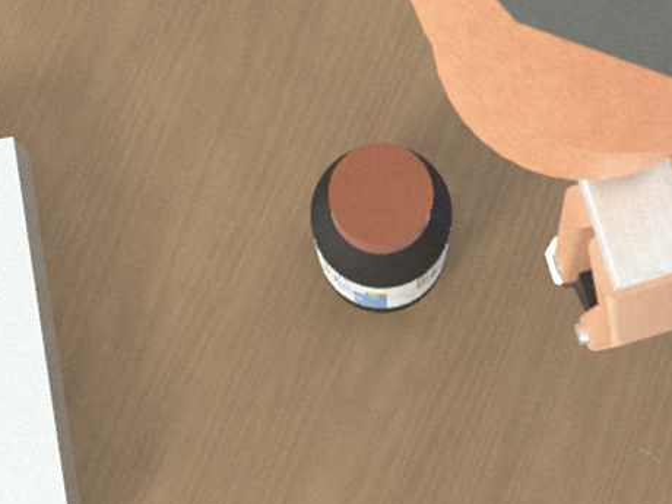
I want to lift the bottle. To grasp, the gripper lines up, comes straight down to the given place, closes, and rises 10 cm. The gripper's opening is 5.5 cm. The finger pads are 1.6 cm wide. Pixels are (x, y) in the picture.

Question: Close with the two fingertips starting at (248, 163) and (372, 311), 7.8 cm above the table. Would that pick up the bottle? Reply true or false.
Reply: false
